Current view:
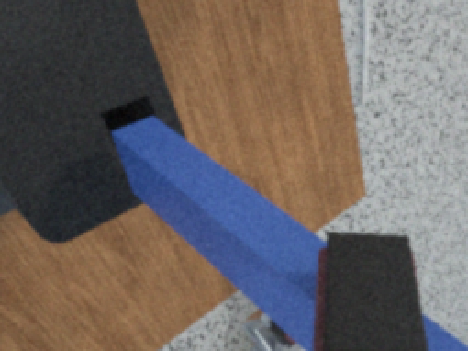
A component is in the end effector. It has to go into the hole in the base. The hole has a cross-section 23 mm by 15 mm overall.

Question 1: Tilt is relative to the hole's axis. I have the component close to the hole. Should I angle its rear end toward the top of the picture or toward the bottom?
Top

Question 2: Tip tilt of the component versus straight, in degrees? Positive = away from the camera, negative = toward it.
-11°

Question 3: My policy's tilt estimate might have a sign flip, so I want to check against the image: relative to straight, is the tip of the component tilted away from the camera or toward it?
The tip is tilted toward the camera.

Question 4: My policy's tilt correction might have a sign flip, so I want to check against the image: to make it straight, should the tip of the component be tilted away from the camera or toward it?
The tip should be tilted away from the camera.

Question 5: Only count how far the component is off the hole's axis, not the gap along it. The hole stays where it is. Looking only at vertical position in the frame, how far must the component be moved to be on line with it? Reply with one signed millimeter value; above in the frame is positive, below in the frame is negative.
+3.6 mm

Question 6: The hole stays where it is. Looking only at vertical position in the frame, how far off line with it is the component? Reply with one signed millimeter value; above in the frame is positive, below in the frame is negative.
-3.6 mm

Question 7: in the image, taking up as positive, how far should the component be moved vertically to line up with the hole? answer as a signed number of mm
+3.6 mm

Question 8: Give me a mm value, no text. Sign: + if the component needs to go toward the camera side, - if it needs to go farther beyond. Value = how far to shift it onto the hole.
-3.2
